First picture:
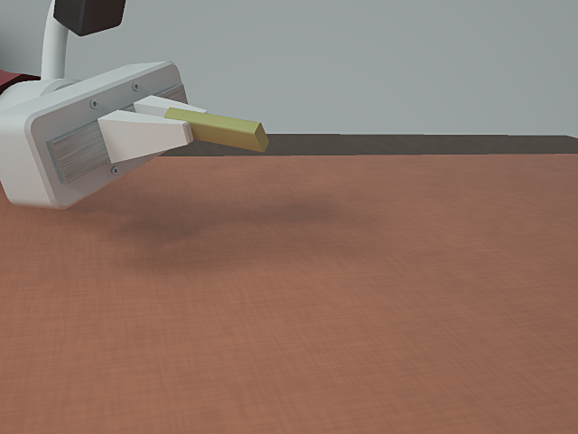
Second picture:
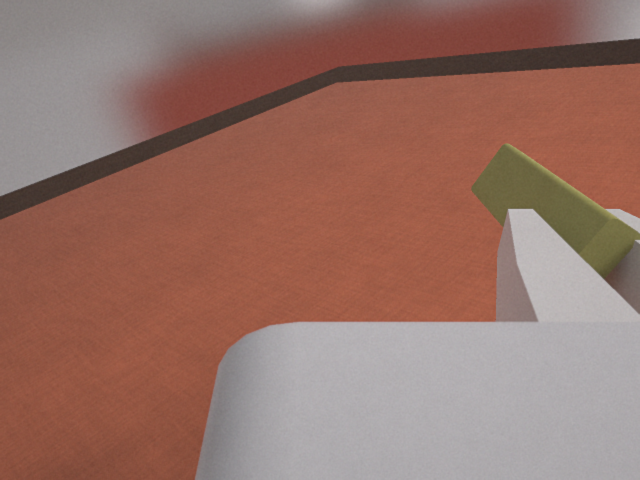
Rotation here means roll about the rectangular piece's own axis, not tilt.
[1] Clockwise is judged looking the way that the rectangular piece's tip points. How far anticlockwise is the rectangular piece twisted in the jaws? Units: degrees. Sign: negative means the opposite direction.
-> -30

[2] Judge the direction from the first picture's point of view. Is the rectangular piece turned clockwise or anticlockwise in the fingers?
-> anticlockwise

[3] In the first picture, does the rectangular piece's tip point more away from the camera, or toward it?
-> toward
